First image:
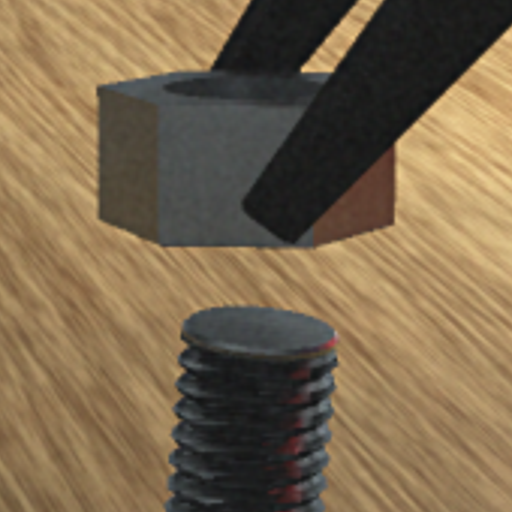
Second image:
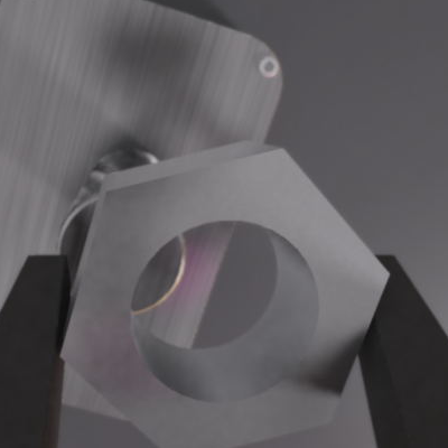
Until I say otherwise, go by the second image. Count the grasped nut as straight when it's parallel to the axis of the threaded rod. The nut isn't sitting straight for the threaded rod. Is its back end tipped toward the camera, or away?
Toward

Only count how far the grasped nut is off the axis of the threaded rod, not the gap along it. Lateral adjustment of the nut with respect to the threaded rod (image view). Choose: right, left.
Left

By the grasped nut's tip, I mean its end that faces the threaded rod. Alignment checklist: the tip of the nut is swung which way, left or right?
left

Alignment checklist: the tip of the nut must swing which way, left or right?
right

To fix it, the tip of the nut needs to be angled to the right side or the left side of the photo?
It needs to be angled to the right side.
